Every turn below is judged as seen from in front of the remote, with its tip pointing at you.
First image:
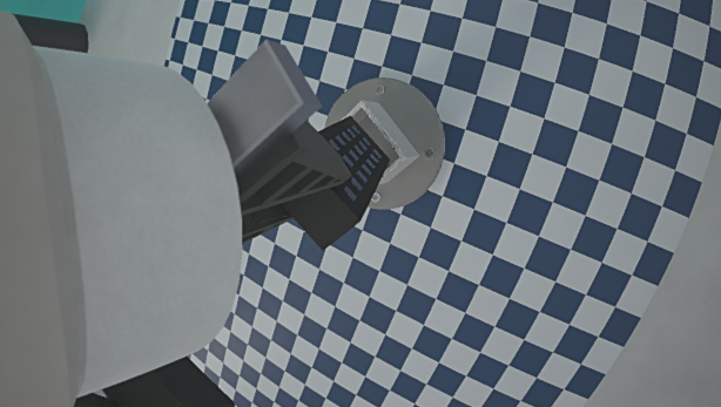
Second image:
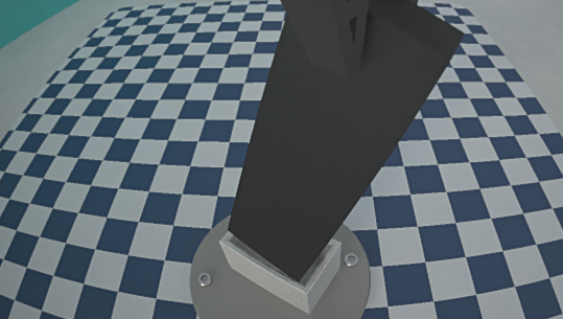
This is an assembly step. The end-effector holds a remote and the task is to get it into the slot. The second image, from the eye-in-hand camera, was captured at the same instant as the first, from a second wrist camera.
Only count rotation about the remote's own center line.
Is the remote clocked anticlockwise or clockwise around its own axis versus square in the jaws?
Clockwise
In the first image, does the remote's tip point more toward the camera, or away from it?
Away
